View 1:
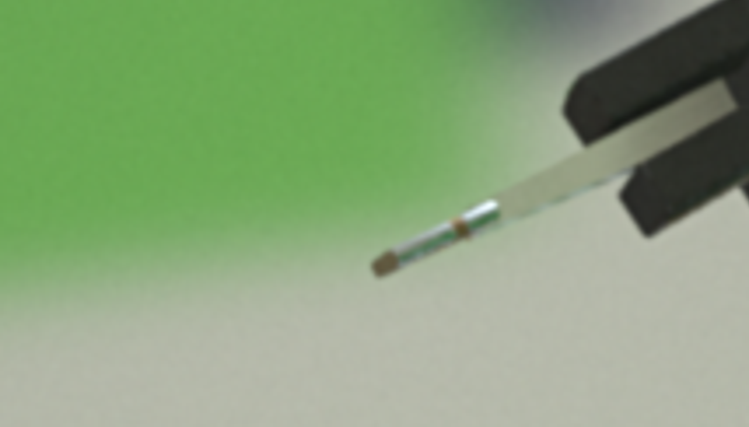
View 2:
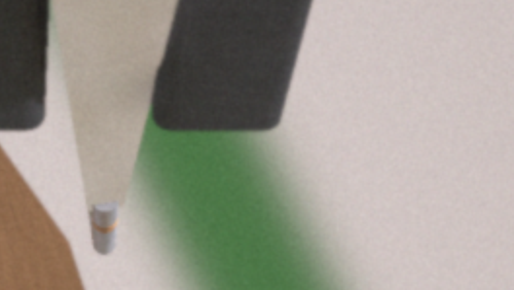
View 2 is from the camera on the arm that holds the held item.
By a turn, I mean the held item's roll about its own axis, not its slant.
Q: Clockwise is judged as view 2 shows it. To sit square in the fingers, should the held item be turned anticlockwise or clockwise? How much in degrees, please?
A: Clockwise, 8.3°
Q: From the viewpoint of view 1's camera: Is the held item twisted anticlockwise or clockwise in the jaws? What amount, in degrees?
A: Clockwise, 8.3°
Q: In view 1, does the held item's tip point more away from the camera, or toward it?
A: Toward
